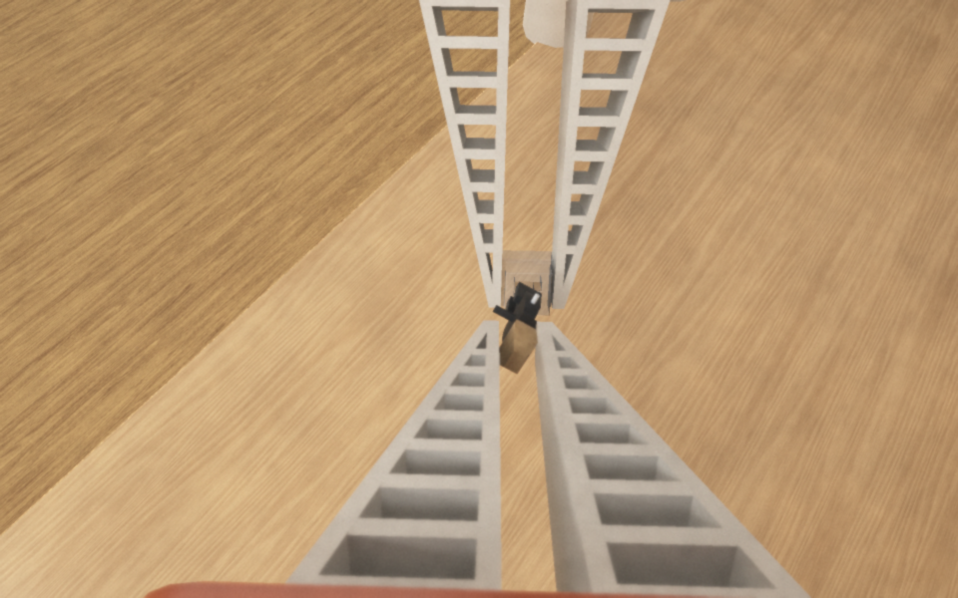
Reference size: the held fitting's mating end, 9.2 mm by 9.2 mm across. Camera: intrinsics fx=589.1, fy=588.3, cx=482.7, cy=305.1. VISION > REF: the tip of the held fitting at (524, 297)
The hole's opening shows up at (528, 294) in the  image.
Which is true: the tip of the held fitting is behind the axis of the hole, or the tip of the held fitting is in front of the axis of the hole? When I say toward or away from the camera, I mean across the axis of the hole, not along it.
In front
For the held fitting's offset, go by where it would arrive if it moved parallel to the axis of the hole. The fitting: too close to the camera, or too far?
Too close
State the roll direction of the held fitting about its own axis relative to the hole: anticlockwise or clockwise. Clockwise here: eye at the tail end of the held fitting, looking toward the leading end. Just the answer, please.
Clockwise
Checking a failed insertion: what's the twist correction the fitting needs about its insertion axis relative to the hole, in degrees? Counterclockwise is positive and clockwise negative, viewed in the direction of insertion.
27°
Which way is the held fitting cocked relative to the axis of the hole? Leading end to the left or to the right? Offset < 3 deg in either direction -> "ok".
Right
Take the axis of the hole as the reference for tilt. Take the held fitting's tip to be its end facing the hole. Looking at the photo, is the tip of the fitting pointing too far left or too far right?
It's pointing too far right.
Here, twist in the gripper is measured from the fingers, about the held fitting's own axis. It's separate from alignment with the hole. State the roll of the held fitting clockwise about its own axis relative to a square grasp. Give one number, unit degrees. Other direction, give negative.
27
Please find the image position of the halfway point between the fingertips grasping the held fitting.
(517, 341)
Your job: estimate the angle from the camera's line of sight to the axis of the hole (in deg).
22
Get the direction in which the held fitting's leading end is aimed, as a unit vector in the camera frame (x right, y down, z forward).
[0.12, -0.38, 0.92]
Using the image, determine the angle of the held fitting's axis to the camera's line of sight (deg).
22
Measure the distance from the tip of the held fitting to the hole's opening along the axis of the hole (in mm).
10
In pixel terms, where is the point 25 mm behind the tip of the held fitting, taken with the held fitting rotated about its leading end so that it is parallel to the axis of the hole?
(527, 325)
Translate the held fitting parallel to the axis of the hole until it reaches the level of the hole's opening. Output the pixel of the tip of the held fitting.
(523, 287)
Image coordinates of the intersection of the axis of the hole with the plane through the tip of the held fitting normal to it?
(529, 304)
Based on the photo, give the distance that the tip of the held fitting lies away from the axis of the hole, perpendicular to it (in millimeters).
3
